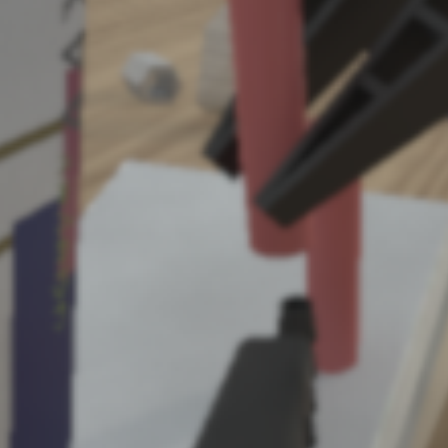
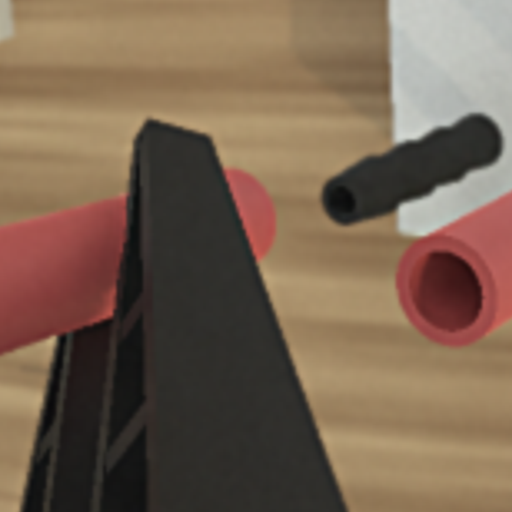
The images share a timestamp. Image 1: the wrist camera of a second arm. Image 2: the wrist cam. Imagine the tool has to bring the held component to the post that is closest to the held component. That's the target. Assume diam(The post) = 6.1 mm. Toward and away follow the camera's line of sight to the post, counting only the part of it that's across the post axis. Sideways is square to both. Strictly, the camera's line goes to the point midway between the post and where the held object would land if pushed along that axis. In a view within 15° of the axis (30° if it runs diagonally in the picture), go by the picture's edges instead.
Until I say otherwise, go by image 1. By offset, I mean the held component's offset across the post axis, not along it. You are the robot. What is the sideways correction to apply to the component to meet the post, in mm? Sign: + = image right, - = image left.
+2.0 mm
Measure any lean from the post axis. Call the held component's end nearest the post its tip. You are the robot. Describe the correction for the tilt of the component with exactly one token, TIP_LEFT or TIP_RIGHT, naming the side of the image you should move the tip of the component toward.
TIP_LEFT
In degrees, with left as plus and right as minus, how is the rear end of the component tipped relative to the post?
+3°
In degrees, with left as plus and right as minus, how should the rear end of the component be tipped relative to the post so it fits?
-3°
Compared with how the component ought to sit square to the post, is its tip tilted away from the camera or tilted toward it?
Toward it
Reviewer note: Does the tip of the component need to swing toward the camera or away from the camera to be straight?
The tip needs to swing 6° away from the camera.
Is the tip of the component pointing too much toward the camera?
Yes
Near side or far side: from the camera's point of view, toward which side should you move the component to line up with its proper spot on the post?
Far side
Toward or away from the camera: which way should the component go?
Away from the camera
